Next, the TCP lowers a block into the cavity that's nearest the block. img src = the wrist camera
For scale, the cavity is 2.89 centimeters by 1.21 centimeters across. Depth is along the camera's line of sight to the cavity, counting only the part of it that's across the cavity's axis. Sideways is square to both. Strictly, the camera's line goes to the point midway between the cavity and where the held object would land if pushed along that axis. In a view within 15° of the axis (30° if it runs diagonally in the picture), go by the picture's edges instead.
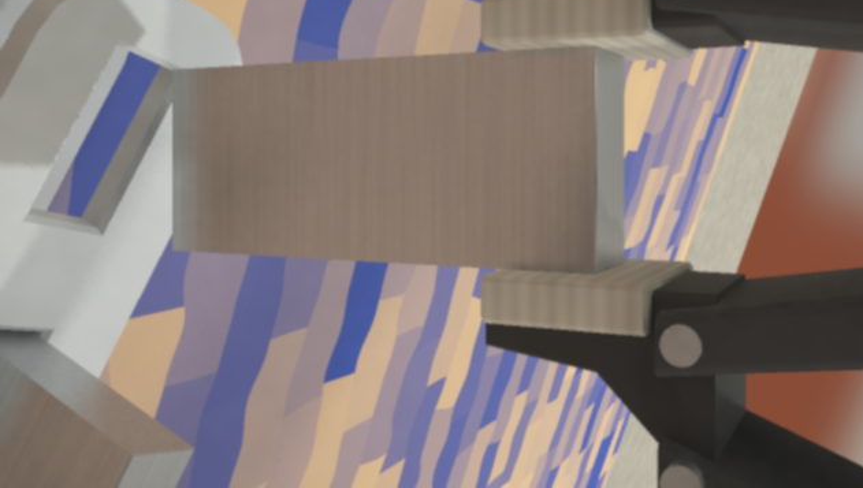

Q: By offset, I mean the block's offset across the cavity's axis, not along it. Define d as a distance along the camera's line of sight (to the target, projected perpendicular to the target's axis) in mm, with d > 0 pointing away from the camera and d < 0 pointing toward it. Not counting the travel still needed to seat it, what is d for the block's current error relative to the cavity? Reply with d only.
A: 3.9
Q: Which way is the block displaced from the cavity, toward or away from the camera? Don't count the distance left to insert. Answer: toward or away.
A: away
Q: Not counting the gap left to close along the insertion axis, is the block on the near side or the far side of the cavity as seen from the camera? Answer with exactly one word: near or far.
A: far
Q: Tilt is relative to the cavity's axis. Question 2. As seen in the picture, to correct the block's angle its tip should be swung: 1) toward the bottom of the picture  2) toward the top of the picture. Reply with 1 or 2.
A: 2
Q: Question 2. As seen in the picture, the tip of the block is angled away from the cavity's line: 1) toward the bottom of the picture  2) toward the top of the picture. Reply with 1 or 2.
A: 1
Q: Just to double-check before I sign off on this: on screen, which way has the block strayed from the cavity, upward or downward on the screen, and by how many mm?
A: Upward, 3.9 mm
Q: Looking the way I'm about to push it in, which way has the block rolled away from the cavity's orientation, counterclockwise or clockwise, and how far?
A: Counterclockwise, 15°.
